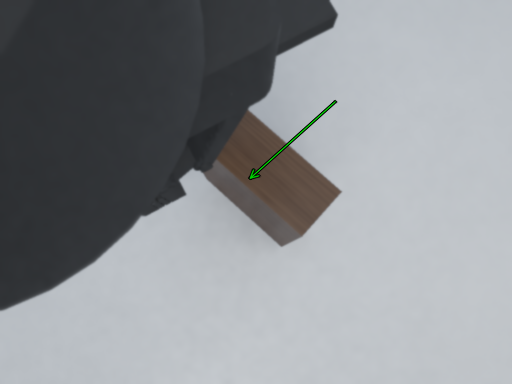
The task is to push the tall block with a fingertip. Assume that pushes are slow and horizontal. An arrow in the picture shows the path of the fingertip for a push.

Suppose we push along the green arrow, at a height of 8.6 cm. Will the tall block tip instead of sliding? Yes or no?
Yes
